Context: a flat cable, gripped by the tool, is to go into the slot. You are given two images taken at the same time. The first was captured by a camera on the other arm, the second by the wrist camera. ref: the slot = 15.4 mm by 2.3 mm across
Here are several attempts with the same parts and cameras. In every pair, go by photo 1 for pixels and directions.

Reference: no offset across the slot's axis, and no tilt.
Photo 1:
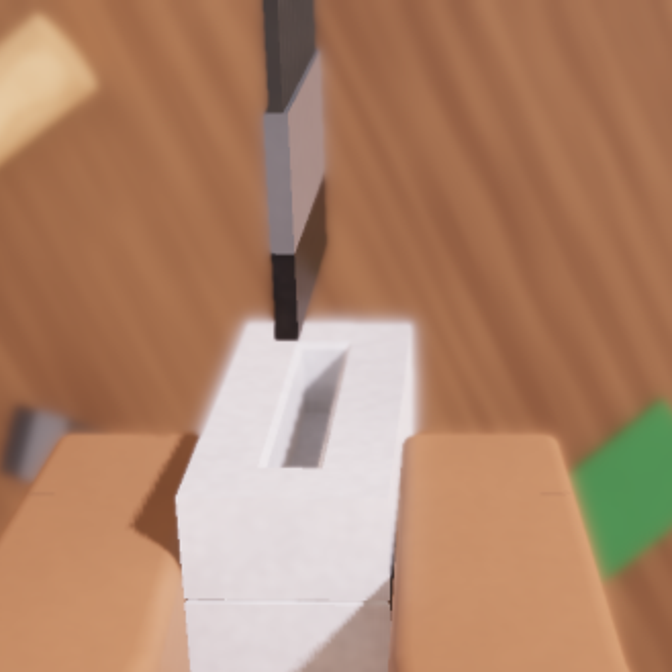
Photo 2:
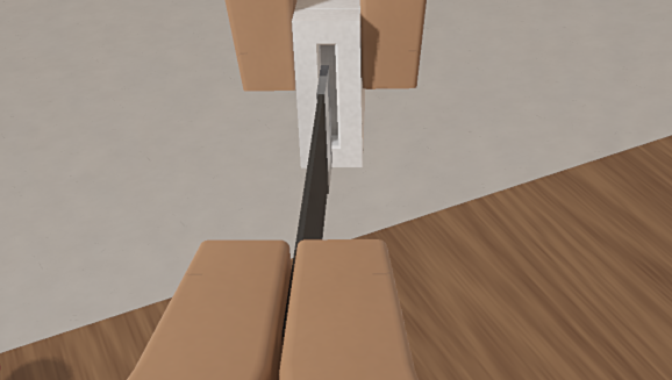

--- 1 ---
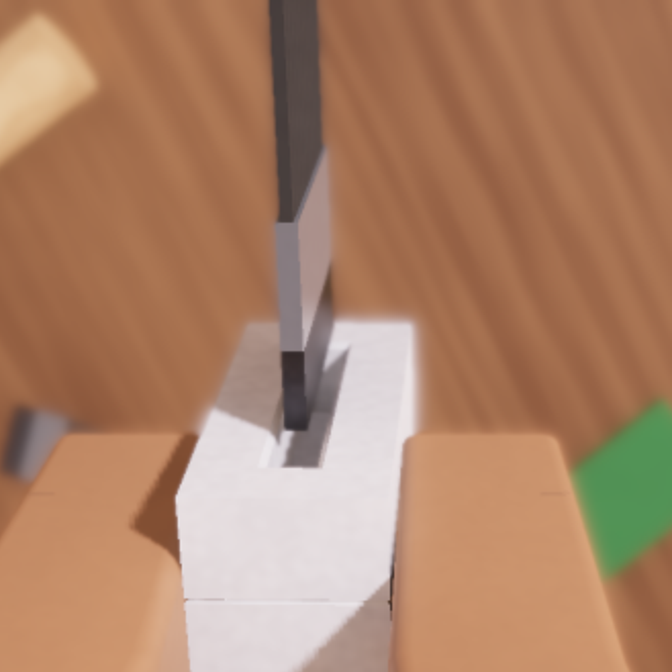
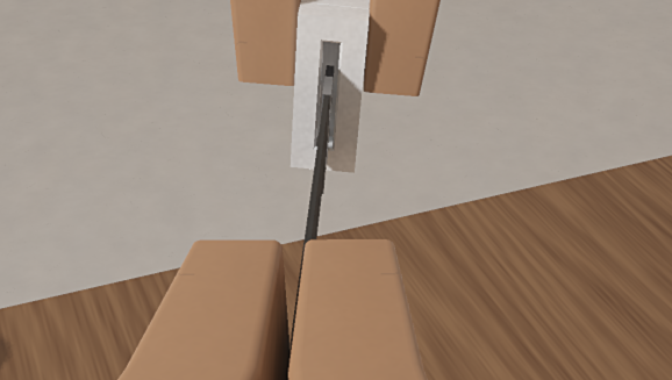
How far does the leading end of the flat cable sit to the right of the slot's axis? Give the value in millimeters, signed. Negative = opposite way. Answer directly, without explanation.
0
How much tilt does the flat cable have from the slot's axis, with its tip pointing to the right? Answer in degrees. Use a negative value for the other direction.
0.0
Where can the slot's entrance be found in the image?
(308, 399)
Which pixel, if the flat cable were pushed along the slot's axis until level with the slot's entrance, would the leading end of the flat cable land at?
(311, 381)

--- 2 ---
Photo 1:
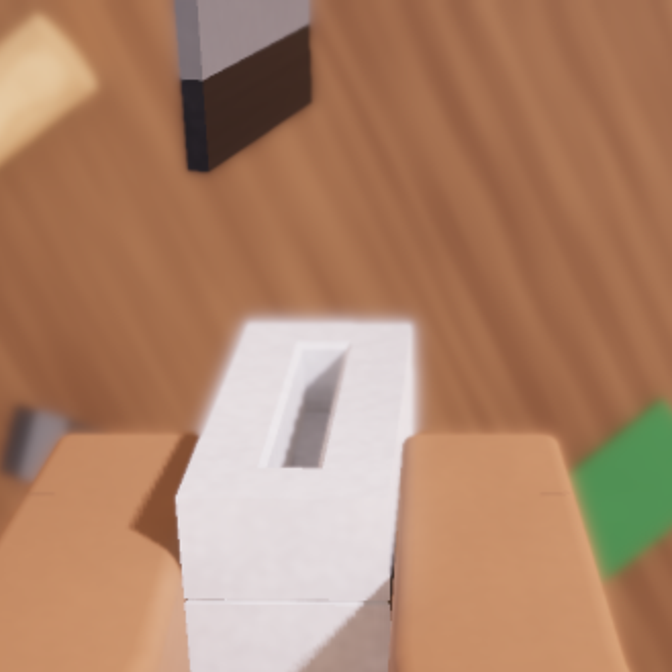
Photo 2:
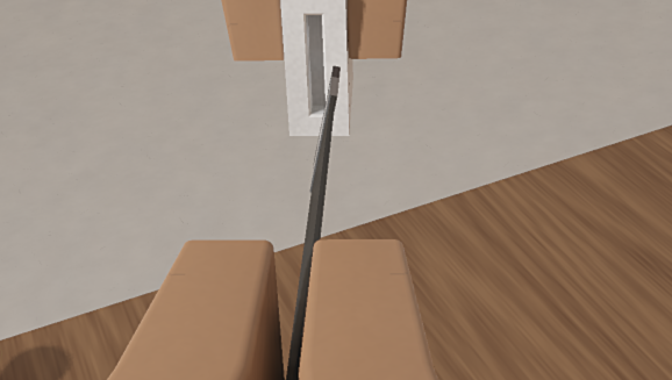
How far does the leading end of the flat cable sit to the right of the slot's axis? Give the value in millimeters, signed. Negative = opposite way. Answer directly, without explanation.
-2
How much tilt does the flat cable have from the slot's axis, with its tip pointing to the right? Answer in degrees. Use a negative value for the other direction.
0.0
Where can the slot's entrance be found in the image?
(308, 399)
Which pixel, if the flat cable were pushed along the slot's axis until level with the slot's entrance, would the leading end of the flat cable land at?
(269, 384)
